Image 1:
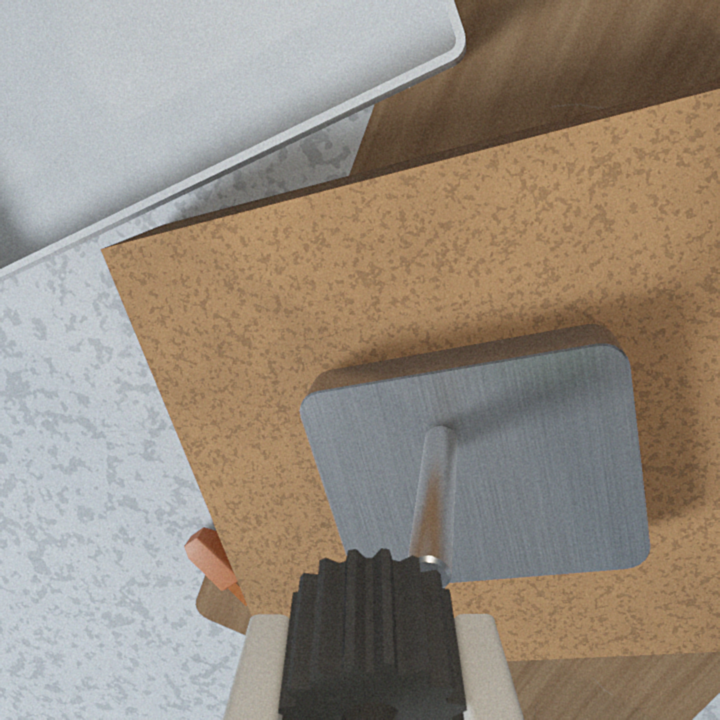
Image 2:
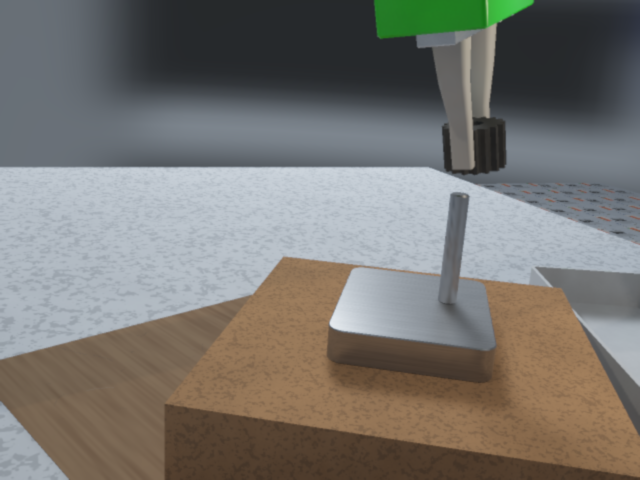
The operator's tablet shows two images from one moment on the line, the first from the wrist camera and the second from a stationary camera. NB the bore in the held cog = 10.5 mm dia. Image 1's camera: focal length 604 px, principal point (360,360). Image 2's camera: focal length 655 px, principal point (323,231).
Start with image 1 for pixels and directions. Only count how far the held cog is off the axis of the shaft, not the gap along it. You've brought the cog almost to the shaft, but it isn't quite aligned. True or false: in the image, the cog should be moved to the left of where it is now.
False
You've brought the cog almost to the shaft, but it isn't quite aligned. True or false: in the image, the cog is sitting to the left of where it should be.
True
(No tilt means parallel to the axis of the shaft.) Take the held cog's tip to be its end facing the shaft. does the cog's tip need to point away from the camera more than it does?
yes
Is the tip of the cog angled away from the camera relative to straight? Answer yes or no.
no
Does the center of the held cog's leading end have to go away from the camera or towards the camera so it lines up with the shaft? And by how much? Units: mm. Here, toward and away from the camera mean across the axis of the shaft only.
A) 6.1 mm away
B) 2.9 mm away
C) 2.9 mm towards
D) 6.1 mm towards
B
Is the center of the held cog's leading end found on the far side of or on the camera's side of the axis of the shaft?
camera's side
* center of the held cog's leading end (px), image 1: (371,603)
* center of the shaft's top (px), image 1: (428,576)
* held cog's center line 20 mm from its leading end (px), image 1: (372,701)
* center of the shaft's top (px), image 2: (460,193)
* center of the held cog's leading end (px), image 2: (475,166)
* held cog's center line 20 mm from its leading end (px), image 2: (473,129)
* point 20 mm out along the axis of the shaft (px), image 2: (464,155)
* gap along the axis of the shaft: 13.6 mm
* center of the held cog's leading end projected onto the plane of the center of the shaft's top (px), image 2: (471,191)
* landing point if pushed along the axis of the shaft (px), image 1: (380,557)
